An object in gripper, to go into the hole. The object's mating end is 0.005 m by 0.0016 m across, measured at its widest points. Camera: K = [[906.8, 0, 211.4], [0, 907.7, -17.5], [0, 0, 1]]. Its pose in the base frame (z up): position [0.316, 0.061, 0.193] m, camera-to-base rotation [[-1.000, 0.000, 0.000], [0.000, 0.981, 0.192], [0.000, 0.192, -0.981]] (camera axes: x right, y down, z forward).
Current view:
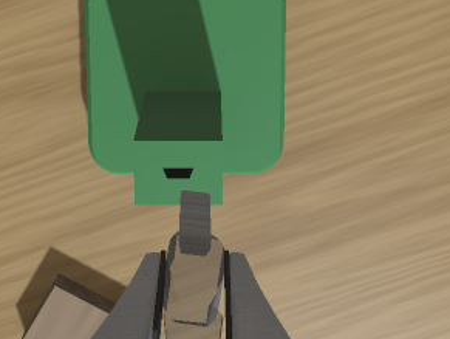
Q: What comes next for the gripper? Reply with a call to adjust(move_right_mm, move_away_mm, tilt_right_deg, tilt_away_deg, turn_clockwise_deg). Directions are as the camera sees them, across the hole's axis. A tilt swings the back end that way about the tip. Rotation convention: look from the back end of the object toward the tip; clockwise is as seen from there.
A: adjust(-3.2, 1.4, -1, -2, -8)

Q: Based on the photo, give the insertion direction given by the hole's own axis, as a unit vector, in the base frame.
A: [0.00, 0.00, -1.00]

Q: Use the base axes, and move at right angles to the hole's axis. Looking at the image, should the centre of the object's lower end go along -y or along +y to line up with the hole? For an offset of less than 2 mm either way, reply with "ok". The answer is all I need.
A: ok

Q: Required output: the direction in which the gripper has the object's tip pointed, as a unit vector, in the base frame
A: [0.01, -0.04, -1.00]

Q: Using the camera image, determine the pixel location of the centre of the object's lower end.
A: [194, 194]

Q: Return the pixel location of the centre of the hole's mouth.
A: [178, 173]

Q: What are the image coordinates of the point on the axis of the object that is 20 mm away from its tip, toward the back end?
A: [194, 257]

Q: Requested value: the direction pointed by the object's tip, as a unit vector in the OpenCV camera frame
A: [-0.01, -0.23, 0.97]

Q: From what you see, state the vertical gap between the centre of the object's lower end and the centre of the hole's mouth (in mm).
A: 12

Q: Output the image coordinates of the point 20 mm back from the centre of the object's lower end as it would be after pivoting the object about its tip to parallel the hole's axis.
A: [192, 252]

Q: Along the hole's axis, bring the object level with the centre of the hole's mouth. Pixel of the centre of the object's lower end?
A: [196, 167]
